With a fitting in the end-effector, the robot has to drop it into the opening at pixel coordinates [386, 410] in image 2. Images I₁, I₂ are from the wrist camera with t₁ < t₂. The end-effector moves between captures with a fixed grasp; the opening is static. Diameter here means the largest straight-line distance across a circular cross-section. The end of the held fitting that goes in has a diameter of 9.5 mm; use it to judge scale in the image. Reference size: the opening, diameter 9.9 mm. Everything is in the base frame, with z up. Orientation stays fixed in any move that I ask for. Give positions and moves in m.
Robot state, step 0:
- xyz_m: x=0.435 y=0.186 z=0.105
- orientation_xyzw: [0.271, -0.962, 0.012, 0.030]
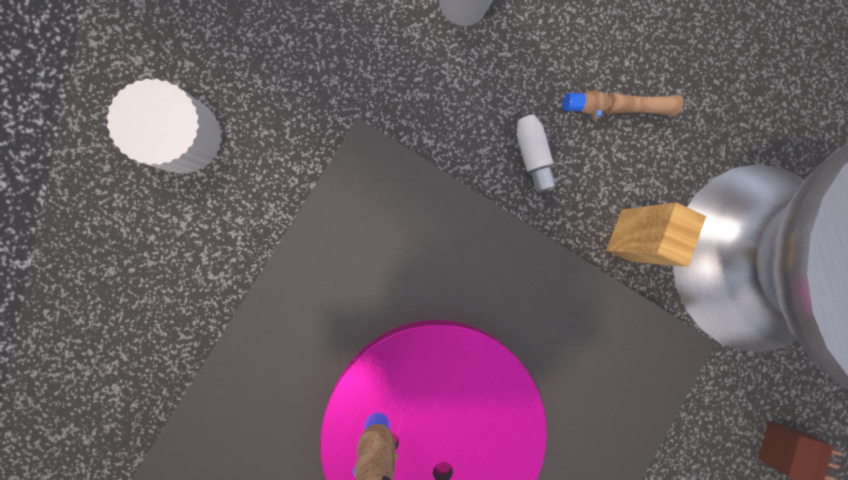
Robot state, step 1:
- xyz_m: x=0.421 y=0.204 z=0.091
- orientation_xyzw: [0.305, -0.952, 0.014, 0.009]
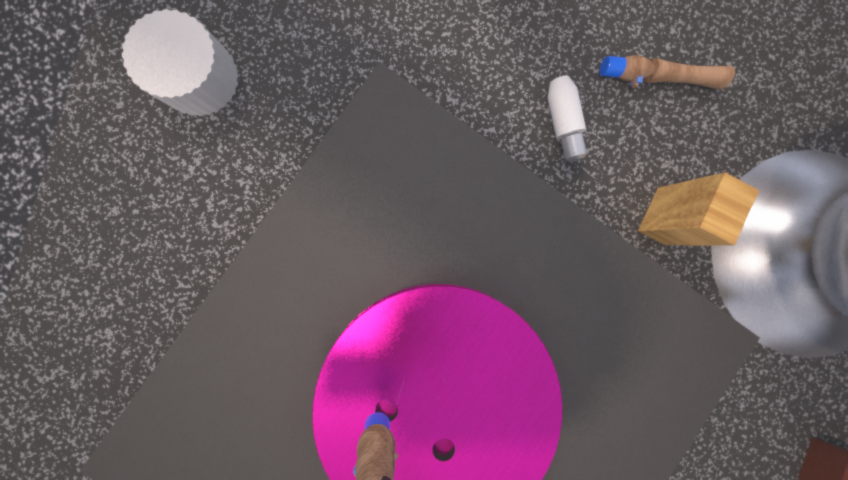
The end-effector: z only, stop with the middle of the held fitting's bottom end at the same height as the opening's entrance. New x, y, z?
x=0.421 y=0.204 z=0.075
